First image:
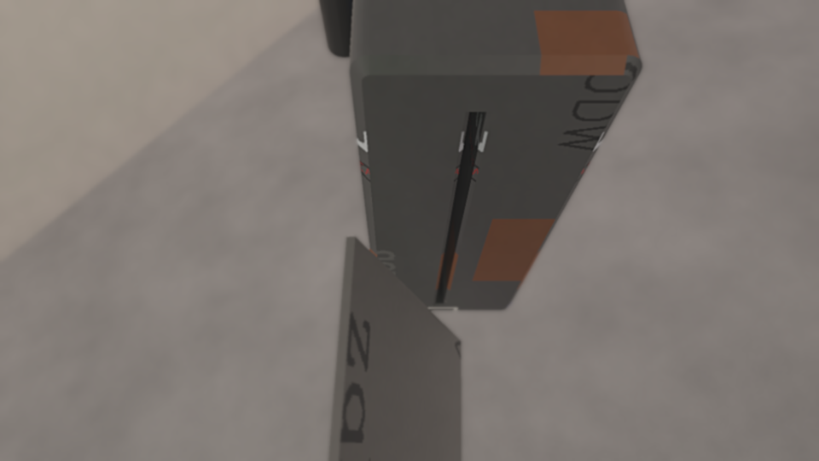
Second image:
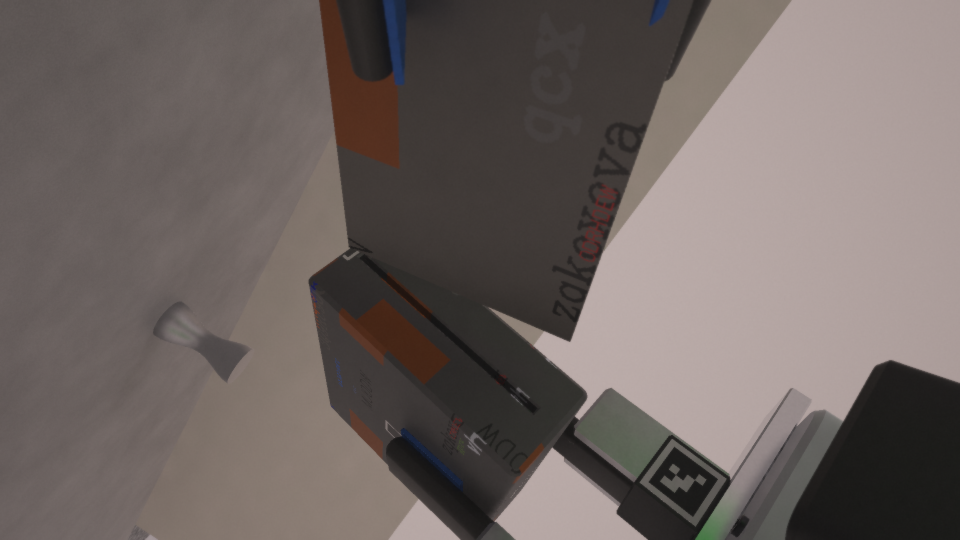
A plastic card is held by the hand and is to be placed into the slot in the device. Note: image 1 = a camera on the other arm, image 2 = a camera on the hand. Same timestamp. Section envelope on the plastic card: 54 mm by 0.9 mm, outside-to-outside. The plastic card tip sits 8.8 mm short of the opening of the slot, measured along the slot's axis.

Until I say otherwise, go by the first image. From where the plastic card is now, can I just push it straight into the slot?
Not yet. Swing the plastic card's tail end 3° to the right and 6° nearer to the camera, pivoting on its tip. Twist it 16° clockwise, as seen from its tail end. Shift the plastic card 4.4 mm to the right and 1.3 mm nearer to the camera. Then slide it straight in.
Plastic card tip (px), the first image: (422, 304)
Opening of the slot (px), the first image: (452, 241)
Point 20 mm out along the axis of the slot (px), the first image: (460, 385)
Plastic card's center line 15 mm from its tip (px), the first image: (420, 420)
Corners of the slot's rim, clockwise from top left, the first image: (468, 119), (485, 119), (444, 304), (435, 304)
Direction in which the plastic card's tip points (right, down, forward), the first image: [0.04, -0.93, 0.37]
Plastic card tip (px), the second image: (455, 291)
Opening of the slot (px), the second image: (443, 327)
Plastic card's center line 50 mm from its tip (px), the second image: (472, 97)
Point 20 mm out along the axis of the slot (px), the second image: (451, 280)
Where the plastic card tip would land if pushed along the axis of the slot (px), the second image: (451, 311)
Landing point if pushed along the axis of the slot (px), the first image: (421, 246)
